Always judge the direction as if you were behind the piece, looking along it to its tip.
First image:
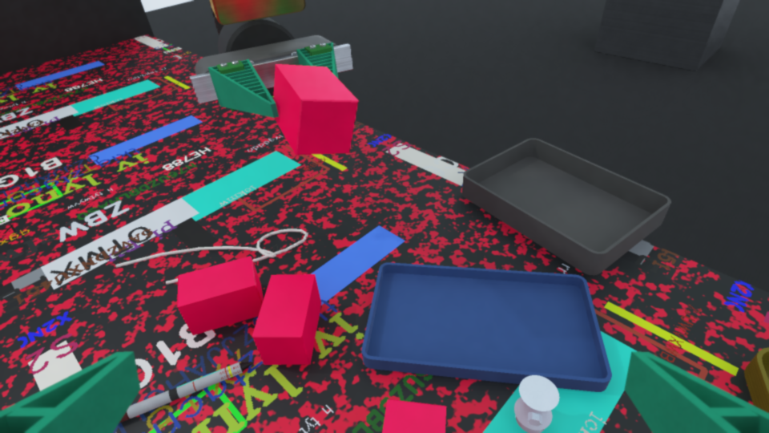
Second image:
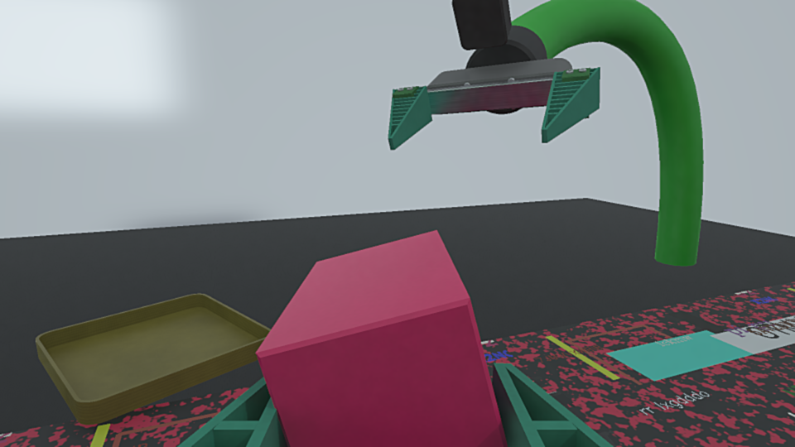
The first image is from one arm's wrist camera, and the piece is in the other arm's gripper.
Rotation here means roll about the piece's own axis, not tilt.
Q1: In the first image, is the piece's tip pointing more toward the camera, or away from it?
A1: Toward

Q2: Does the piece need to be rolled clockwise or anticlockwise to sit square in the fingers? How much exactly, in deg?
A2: Clockwise, 15°

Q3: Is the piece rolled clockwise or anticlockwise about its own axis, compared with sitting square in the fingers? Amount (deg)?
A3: Anticlockwise, 15°
